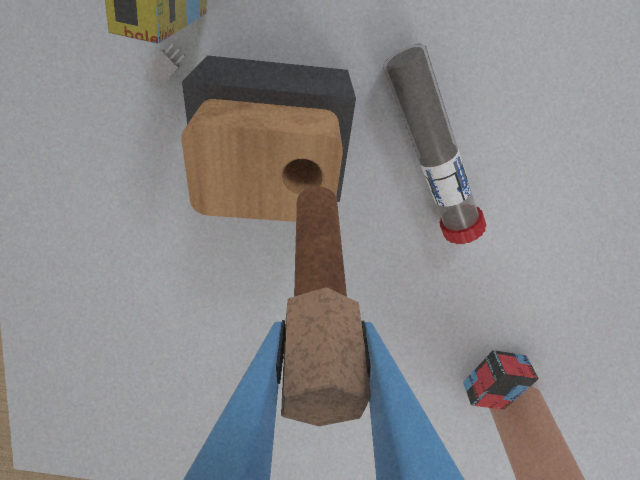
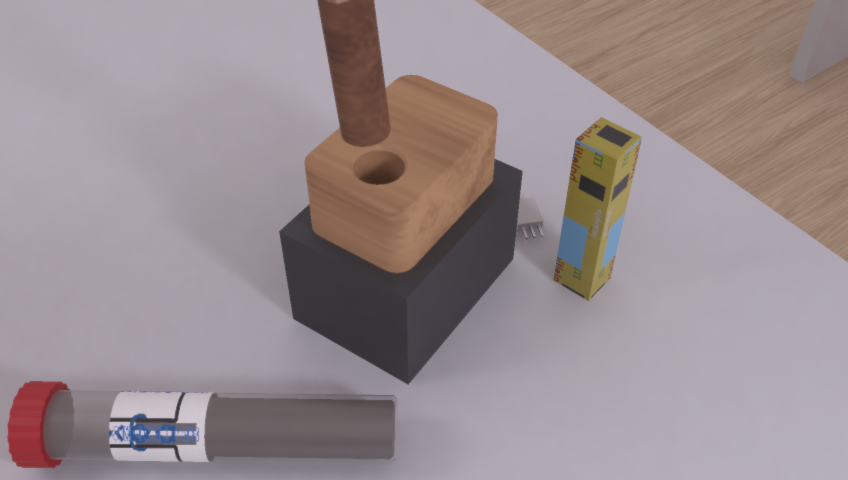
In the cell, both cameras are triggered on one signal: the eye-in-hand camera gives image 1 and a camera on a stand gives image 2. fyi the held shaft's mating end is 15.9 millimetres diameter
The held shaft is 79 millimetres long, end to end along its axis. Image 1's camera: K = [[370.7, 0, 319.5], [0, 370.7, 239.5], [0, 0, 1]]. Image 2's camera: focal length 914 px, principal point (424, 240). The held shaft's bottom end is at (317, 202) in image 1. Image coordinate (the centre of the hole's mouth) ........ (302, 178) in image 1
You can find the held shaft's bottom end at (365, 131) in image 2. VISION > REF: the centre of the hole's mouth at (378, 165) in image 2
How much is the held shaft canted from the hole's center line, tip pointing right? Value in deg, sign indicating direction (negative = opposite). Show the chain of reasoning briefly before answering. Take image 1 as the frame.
Tip at (317, 202)
50 mm back along its center line: (320, 307)
If it were straight, that would be at (318, 298)
The difference has a component of 2.8 px right
At about 3.46 px/mm, that's 2.8 / 3.46 = 0.8 mm
Its back end leans asin(0.8 / 50) = 1° that way, so its tip points left
Final answer: -1
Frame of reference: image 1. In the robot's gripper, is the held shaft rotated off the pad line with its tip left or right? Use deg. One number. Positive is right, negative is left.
-2
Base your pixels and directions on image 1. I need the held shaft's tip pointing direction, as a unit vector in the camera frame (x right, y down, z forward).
[-0.03, -0.68, 0.73]
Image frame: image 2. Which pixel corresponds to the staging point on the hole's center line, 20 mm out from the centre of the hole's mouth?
(376, 118)
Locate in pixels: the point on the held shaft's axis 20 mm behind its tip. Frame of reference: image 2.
(357, 78)
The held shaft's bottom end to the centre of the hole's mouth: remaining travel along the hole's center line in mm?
18.9 mm
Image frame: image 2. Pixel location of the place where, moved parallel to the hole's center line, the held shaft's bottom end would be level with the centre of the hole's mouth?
(368, 175)
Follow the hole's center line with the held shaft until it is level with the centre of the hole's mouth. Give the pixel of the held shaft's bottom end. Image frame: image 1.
(316, 179)
